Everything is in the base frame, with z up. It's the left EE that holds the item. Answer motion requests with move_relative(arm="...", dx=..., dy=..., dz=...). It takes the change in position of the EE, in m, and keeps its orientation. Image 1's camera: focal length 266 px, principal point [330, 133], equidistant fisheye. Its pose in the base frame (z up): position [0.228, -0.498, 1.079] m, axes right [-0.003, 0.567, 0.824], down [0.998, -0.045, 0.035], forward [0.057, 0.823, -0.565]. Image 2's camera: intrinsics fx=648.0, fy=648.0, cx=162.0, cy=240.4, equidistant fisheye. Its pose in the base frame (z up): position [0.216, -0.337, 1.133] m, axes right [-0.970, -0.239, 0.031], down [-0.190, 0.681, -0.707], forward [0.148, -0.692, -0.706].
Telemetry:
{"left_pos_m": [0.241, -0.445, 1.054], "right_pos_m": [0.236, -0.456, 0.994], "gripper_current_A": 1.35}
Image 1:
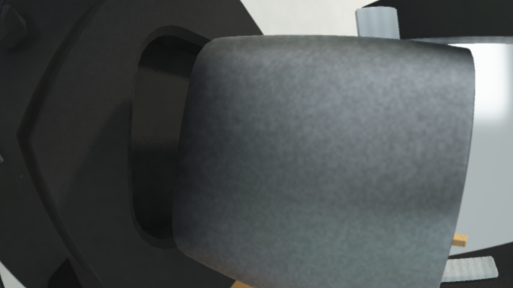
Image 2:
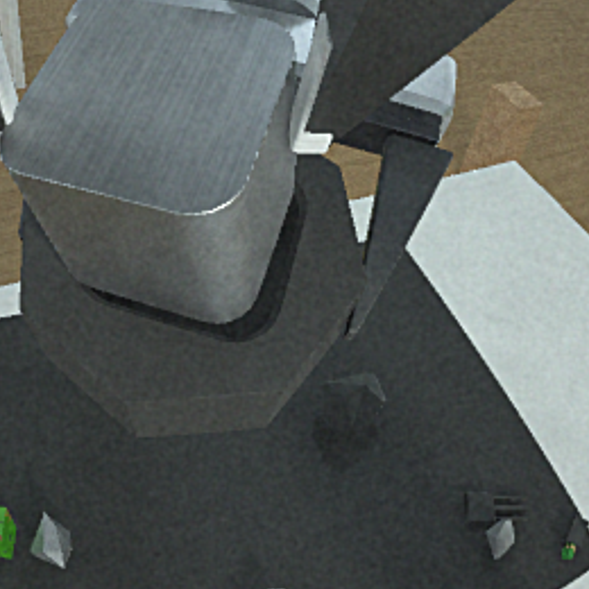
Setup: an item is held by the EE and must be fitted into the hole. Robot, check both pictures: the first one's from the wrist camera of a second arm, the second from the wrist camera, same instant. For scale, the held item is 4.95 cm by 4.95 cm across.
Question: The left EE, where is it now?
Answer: [0.241, -0.445, 1.054]

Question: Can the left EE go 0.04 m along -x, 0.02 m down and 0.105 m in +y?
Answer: move_relative(arm="left", dx=-0.040, dy=0.105, dz=-0.020)
